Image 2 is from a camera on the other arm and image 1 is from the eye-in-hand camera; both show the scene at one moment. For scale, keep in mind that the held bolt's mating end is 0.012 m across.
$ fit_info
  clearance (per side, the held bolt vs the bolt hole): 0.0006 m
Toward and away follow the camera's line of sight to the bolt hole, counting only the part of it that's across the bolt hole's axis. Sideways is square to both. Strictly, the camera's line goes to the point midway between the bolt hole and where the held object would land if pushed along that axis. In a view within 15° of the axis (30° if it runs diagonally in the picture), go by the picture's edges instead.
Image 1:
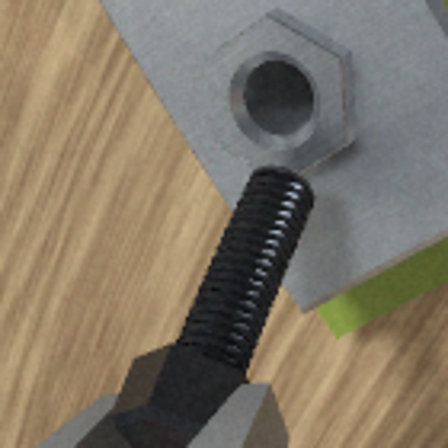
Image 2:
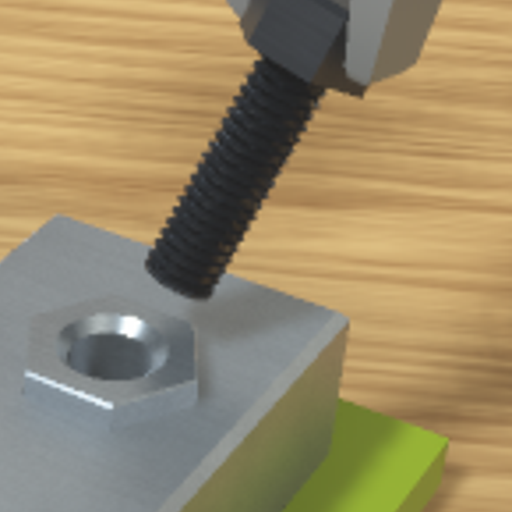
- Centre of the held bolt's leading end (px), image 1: (283, 188)
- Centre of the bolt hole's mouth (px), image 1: (273, 101)
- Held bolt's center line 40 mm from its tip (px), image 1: (196, 396)
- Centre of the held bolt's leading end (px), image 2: (176, 280)
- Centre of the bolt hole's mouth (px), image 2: (111, 346)
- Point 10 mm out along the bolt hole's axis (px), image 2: (115, 291)
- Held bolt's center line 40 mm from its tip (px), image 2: (305, 49)
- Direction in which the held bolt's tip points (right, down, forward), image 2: [-0.42, 0.81, 0.41]
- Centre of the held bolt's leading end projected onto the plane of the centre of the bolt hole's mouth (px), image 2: (173, 315)
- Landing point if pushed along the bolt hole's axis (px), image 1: (297, 174)
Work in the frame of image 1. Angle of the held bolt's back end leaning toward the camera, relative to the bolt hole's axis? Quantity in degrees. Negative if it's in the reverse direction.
-19
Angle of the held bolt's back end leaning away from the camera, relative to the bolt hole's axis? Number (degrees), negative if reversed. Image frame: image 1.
+19
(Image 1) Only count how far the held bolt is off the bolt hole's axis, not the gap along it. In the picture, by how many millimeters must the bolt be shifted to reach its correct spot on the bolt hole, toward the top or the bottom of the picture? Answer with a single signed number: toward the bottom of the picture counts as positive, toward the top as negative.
-12 mm
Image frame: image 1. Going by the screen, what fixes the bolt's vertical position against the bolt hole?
Bring it higher
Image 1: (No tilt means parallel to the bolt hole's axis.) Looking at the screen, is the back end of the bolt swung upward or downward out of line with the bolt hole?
downward
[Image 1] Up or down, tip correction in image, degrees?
Down 19°
